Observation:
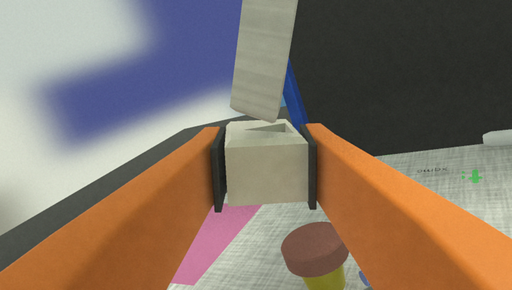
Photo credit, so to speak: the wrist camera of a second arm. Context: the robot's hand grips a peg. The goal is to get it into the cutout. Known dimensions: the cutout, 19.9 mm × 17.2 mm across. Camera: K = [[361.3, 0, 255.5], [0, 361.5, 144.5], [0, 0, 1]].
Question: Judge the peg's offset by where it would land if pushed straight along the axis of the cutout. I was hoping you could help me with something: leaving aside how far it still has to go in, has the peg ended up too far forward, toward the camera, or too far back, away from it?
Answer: forward
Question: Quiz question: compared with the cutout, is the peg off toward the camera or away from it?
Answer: Toward it
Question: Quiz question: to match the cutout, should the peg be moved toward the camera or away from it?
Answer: Away from it
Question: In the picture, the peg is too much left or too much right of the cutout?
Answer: Too much left
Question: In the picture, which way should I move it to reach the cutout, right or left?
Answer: right
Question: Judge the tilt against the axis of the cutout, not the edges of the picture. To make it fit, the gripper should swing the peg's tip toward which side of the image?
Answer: Right
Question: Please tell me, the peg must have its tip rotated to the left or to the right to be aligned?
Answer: To the right.
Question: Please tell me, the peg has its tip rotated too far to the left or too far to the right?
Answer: Too far to the left.
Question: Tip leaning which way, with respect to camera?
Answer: Away from the camera.
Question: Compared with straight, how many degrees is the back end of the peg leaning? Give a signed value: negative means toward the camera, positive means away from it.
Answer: -5°
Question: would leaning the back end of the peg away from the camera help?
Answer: yes
